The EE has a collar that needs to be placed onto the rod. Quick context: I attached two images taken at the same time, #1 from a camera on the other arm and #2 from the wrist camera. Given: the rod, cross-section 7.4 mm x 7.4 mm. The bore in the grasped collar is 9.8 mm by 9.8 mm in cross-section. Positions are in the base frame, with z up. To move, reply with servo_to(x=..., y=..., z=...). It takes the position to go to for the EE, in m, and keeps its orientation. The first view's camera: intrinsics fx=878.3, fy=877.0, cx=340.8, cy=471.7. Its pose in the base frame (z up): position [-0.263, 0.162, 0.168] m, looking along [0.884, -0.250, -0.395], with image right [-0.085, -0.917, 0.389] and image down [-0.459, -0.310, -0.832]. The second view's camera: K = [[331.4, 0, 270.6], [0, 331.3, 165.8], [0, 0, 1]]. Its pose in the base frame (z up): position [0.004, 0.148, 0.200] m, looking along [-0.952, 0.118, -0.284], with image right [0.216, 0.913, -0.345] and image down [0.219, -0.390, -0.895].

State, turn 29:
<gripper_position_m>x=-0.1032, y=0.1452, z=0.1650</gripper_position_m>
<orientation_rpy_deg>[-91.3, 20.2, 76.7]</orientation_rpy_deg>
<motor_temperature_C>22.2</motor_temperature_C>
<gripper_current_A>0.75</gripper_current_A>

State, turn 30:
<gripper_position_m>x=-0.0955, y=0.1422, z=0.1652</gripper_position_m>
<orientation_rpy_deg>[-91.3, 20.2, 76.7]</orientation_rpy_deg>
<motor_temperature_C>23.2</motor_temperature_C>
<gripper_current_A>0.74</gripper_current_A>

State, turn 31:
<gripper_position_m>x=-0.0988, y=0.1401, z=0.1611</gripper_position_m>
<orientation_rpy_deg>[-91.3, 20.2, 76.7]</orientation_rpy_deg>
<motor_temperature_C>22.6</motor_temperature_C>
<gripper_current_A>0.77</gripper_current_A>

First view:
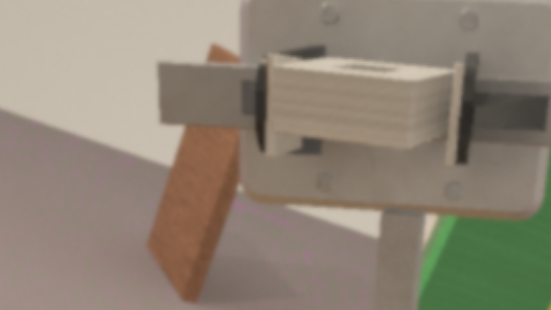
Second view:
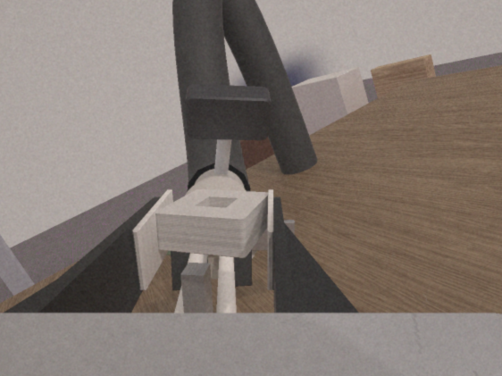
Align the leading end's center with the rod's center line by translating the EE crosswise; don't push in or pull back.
servo_to(x=-0.1041, y=0.1329, z=0.1638)
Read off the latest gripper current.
0.77 A
